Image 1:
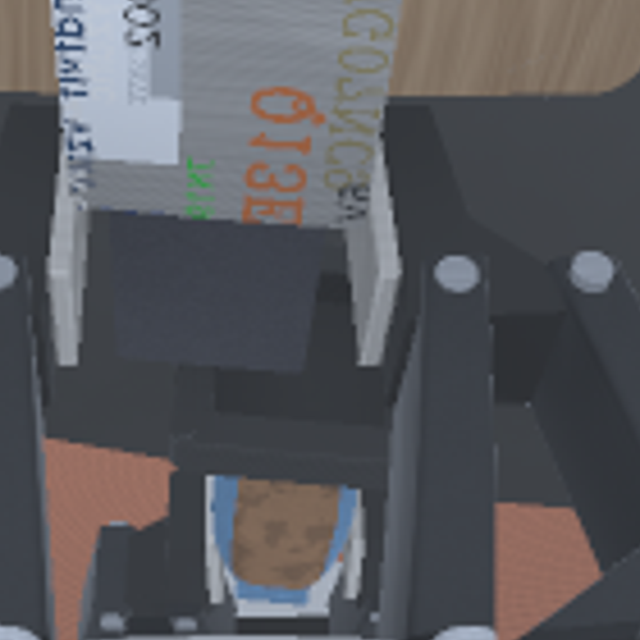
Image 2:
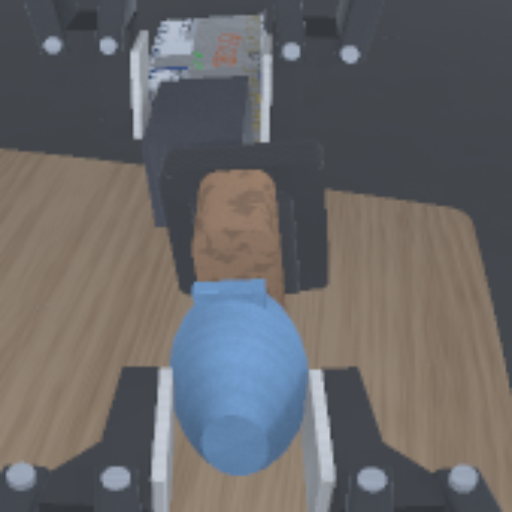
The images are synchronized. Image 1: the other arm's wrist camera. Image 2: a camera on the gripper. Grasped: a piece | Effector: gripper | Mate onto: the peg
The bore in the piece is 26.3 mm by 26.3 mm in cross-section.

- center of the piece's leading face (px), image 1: (307, 343)
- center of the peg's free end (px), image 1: (218, 291)
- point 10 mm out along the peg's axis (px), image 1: (215, 329)
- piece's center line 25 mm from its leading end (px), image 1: (296, 419)
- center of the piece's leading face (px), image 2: (248, 208)
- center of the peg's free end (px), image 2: (197, 185)
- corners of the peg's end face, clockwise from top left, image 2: (141, 145), (242, 140), (250, 224), (155, 226)
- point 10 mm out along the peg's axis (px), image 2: (193, 207)
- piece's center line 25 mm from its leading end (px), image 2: (245, 276)
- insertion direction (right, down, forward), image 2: [0.17, -0.62, 0.77]
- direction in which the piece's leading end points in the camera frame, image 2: [0.15, -0.65, 0.75]
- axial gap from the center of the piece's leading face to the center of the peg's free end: 11.3 mm
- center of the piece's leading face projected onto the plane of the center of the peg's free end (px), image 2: (250, 182)
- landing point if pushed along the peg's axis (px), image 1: (314, 300)
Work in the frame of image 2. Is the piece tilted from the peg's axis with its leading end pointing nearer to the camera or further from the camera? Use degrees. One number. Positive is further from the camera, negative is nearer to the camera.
-2
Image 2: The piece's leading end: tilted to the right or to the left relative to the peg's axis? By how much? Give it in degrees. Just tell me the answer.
1° left
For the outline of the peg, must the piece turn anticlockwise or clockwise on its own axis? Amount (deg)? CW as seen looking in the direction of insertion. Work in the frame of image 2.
1° clockwise
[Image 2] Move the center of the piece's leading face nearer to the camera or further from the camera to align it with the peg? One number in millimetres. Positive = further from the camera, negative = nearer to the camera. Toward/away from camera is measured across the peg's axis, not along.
+2.9
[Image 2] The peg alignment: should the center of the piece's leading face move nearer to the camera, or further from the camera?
further
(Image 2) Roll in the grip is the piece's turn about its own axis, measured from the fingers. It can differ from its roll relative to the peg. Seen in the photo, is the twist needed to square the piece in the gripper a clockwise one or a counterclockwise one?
It's a clockwise twist.
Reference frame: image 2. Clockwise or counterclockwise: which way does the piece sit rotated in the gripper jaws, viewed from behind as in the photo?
Counterclockwise
